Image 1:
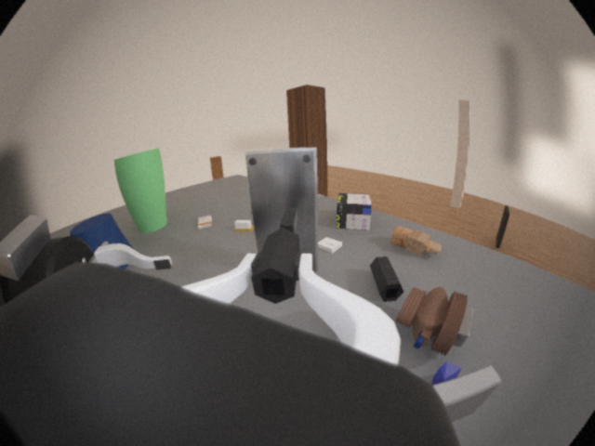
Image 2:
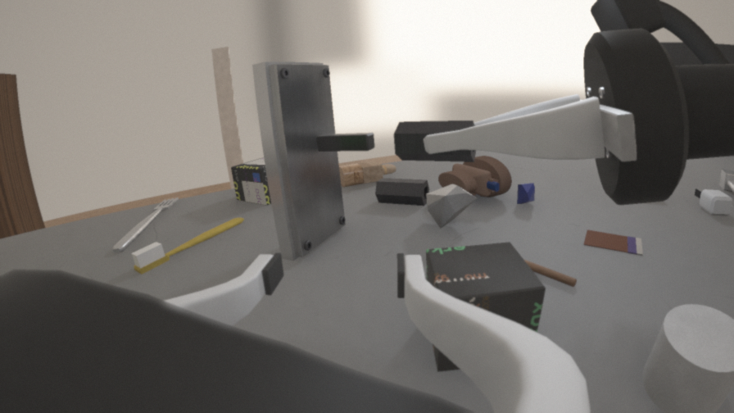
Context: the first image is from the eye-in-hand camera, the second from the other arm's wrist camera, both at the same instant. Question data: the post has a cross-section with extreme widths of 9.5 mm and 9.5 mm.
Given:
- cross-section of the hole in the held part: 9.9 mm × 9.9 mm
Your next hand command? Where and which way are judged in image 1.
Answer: It's lined up and straight, so push it straight on.
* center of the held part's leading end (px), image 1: (283, 243)
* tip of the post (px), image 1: (287, 230)
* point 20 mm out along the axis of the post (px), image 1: (283, 245)
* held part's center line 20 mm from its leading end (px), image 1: (279, 261)
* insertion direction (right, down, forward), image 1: [0.07, -0.41, 0.91]
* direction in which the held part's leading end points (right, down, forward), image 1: [0.07, -0.41, 0.91]
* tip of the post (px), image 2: (371, 141)
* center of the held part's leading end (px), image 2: (400, 141)
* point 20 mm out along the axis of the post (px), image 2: (404, 141)
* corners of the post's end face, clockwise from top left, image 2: (368, 135), (373, 133), (375, 147), (369, 149)
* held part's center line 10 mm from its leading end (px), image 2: (417, 141)
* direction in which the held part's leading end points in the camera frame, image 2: [-0.90, -0.06, 0.44]
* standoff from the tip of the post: 17.4 mm
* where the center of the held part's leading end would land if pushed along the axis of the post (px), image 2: (371, 141)
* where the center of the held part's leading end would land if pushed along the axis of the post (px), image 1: (287, 230)
